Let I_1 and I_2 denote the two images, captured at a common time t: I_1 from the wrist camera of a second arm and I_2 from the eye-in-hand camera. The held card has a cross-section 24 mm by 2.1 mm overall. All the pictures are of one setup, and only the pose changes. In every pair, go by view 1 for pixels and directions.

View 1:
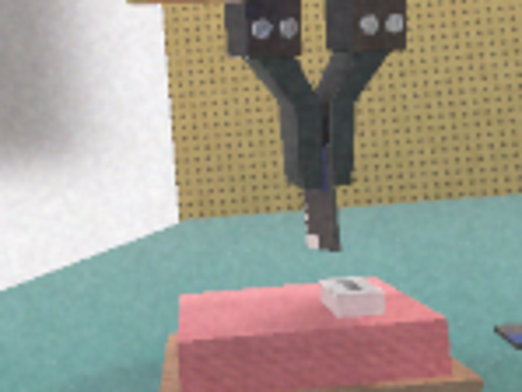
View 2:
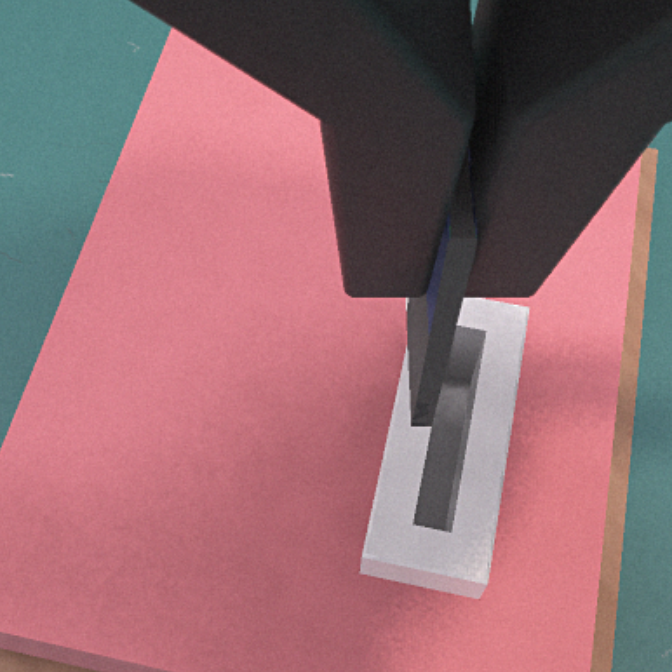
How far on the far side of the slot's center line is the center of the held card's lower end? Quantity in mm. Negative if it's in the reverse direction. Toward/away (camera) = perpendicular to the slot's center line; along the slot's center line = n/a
+4.4
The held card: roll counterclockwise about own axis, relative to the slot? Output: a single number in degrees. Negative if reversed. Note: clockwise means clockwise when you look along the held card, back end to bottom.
+13
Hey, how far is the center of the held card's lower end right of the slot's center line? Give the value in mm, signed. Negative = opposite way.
-6.8
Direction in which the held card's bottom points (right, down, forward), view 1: [0.08, 0.99, -0.09]

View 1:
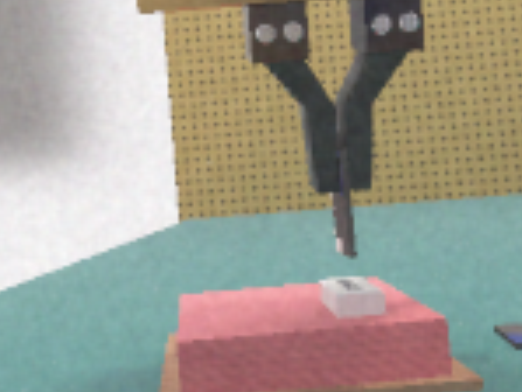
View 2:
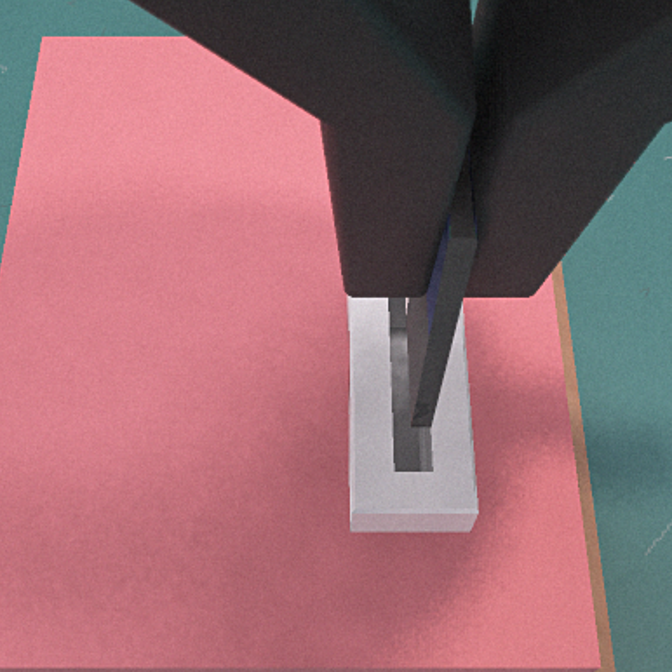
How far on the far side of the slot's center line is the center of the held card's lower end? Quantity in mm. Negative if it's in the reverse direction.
0.0
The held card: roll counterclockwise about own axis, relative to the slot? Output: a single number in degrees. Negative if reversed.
0
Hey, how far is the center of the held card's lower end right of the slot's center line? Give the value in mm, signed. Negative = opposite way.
0.0
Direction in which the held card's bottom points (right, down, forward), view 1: [0.08, 0.99, -0.08]

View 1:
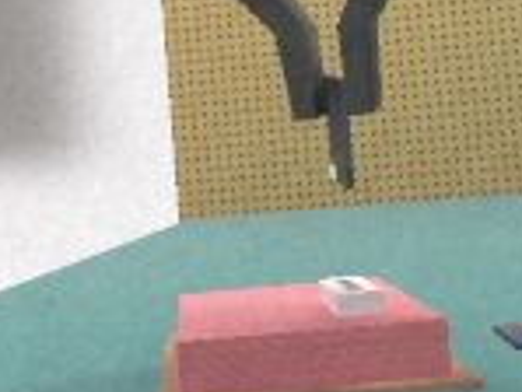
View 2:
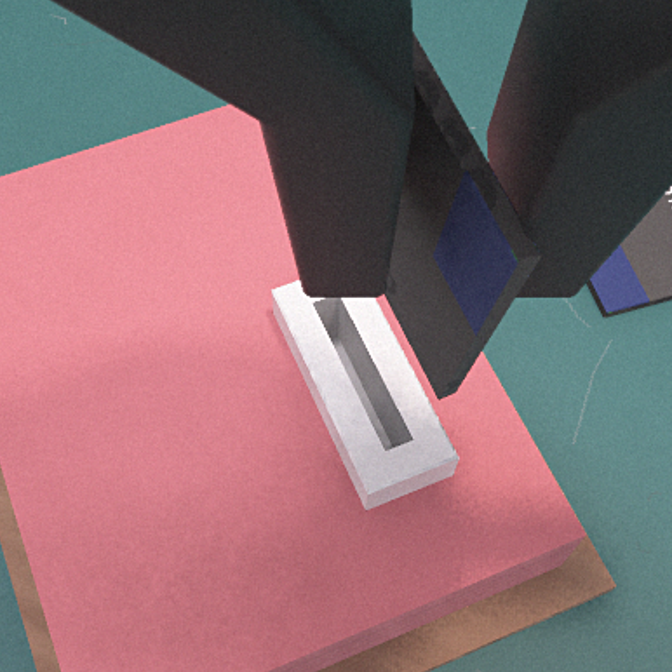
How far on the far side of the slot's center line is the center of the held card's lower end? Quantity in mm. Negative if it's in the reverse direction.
-9.0
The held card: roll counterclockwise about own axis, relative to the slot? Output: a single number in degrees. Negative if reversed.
+2
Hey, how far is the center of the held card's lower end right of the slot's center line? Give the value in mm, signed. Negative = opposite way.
+0.6
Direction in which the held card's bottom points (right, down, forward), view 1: [0.08, 0.99, 0.07]

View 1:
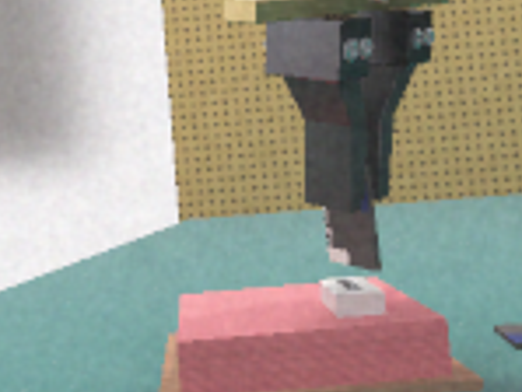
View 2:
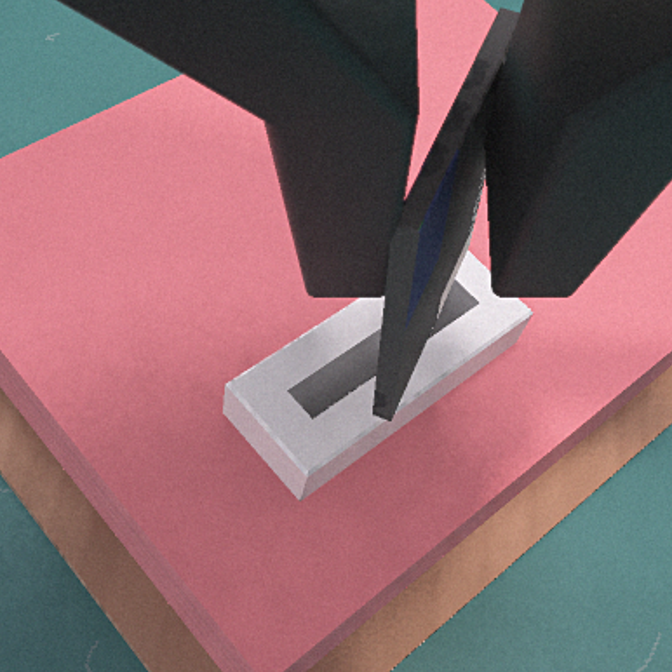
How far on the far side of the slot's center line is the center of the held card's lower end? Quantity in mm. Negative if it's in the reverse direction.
+1.9
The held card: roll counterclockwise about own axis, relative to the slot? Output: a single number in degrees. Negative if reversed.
+26
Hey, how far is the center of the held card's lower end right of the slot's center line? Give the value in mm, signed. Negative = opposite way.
+2.2
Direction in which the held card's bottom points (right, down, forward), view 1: [0.13, 0.99, 0.06]

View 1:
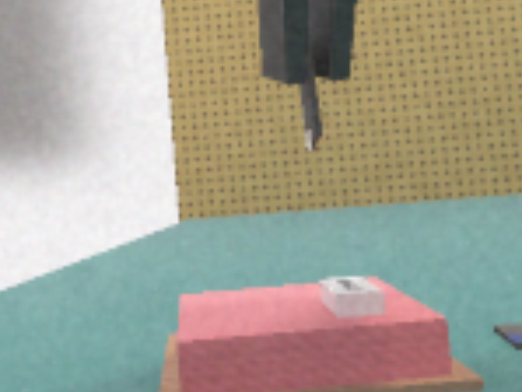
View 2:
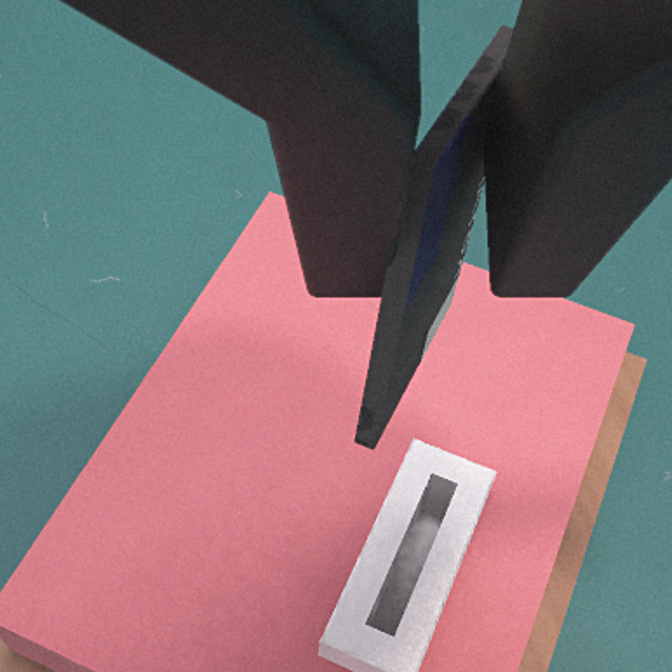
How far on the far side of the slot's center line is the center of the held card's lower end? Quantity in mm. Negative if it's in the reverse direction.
-1.9
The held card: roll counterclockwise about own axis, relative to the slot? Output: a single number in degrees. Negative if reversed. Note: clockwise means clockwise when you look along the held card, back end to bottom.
0
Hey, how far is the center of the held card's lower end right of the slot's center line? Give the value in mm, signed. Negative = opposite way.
-6.3
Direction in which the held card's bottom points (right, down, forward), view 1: [0.11, 0.96, -0.25]
